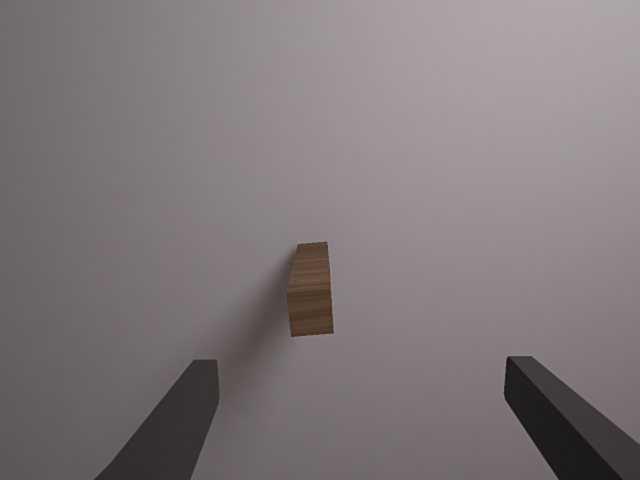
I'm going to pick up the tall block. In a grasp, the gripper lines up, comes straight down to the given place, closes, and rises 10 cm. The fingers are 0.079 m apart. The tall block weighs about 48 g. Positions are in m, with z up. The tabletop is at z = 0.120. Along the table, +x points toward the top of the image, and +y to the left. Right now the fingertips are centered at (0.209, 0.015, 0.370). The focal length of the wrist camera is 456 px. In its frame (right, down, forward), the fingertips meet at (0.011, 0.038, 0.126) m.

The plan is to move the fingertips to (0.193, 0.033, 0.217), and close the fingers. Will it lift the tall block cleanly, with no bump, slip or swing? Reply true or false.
true

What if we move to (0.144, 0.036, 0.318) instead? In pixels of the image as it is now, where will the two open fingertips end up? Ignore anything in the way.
(203, 459) and (393, 457)
